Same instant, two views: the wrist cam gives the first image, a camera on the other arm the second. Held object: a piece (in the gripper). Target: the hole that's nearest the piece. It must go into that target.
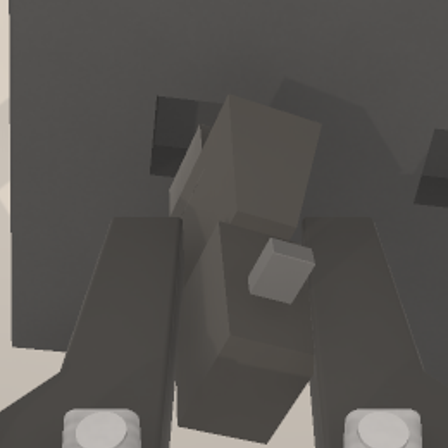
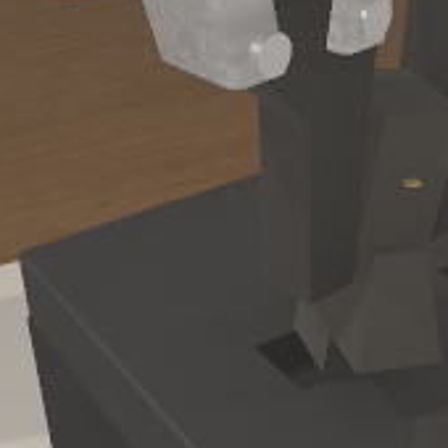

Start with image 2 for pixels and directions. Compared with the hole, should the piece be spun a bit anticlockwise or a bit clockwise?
anticlockwise
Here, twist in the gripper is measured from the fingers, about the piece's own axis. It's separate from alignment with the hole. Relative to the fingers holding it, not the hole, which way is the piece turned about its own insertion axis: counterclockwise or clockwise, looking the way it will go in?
Clockwise
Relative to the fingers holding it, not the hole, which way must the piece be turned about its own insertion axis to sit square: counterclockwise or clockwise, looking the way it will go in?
Counterclockwise
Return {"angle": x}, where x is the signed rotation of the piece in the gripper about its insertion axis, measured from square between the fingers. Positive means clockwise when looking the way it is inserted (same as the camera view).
{"angle": 23.2}
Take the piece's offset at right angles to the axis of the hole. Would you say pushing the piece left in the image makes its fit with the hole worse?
No
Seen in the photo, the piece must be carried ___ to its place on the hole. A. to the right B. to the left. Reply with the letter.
B
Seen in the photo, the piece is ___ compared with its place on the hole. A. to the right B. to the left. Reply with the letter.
A
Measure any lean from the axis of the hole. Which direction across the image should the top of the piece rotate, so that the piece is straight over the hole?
Left
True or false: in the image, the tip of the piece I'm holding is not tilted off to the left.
False
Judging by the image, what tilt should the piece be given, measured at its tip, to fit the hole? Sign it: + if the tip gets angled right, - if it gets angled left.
5.8°
